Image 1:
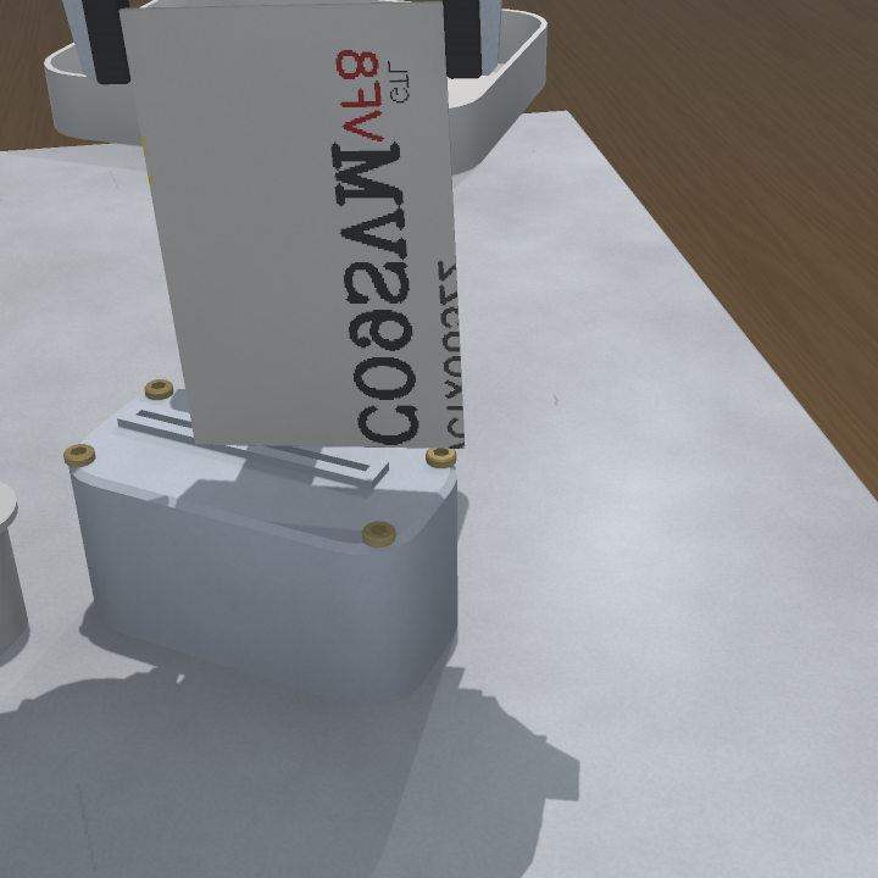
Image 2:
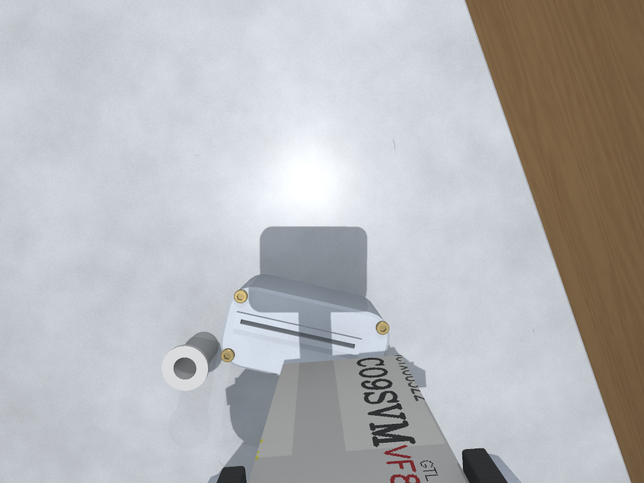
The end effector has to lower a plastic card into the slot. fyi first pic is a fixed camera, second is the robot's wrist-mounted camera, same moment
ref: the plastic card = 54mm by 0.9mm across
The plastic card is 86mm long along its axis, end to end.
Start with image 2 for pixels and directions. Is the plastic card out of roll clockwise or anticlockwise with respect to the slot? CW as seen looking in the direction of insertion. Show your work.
Across its tip, its midline runs from (286, 364) to (397, 355)
Matched to the slot, that would run from (287, 347) to (396, 372)
So it's rolled about 18° anticlockwise
So: Anticlockwise
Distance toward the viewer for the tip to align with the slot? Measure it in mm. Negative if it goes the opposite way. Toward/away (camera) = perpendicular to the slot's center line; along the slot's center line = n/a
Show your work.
Image 2: tip at (341, 360), slot at (298, 334)
Image 1: tip at (328, 446), slot at (249, 439)
Let g be the gap along the axis, d the offset away from image 2's camera, and s the offset to the right in image 2
s ≈ 19.6 mm
In image 2 it looks 9.3 mm out along the axis: 0.32 g + 0.93 d - 0.17 s = 9.3
In image 1 it looks -2.9 mm out along the axis: 0.85 g - 0.51 d - 0.16 s = -2.9
Solving: g = 7.0 mm, d = 11.2 mm
So: 11.2
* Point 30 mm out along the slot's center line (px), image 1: (236, 311)
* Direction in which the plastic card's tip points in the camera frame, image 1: [0.05, 0.84, 0.54]
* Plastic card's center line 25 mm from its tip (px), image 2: (344, 386)
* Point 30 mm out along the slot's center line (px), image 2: (294, 359)
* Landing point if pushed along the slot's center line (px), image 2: (340, 354)
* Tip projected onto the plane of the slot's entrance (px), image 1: (330, 475)
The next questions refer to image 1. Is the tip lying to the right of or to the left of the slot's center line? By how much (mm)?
15.9 mm right
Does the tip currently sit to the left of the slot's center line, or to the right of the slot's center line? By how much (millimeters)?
15.9 mm right
